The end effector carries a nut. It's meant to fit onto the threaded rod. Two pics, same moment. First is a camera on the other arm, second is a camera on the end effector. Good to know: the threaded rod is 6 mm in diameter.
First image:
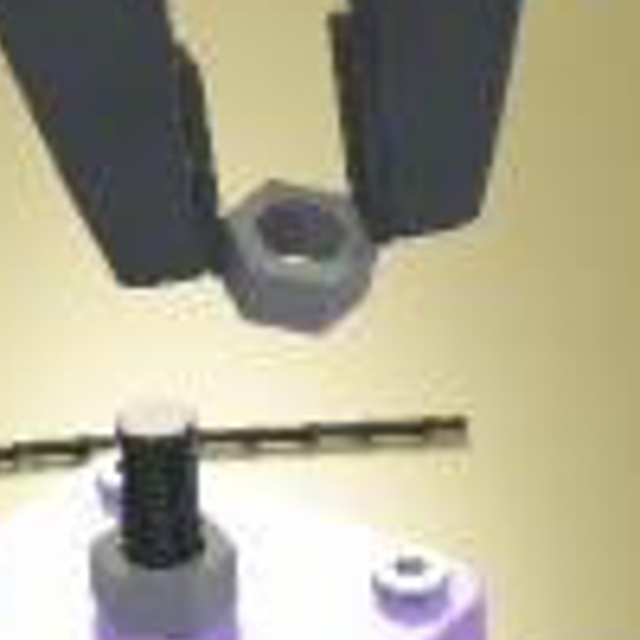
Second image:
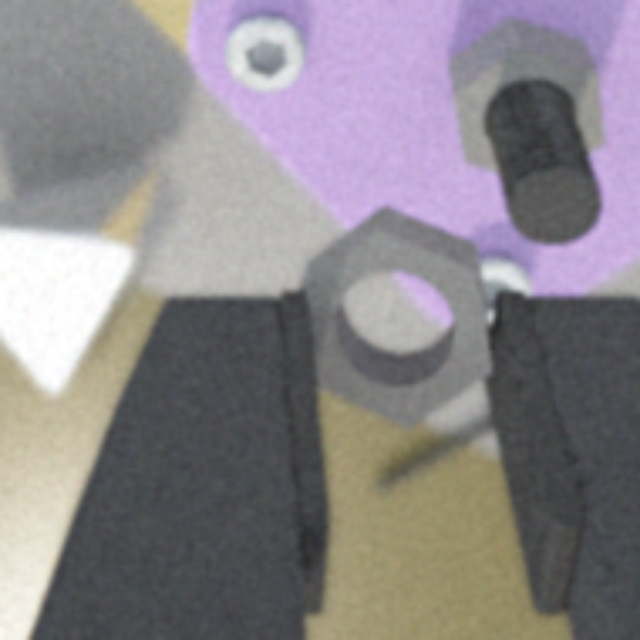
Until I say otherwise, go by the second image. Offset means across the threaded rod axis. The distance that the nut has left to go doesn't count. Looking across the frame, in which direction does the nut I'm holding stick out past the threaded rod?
To the left.
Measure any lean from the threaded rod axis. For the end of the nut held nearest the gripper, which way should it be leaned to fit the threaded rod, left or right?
right
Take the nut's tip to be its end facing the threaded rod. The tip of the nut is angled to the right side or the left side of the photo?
It is angled to the right side.
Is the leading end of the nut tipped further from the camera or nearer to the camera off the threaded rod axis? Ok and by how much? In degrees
18° further
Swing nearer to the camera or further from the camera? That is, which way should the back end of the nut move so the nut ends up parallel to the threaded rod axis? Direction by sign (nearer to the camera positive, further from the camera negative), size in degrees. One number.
-18
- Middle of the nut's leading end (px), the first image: (288, 285)
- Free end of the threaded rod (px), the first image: (155, 417)
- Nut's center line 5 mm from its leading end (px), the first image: (300, 233)
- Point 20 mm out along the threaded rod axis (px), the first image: (141, 161)
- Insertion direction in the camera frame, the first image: [0.02, 0.81, 0.59]
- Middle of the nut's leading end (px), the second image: (399, 297)
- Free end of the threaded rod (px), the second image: (555, 208)
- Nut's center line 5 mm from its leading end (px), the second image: (394, 329)
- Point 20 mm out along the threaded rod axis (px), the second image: (620, 435)
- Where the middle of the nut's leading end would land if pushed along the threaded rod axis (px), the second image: (390, 210)
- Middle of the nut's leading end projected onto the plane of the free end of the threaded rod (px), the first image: (292, 394)
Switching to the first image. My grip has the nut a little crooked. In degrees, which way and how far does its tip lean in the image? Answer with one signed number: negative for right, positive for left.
11°
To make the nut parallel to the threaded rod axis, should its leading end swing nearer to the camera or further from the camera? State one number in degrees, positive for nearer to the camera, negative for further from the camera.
15
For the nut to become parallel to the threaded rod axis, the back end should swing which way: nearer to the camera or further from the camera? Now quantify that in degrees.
15° further
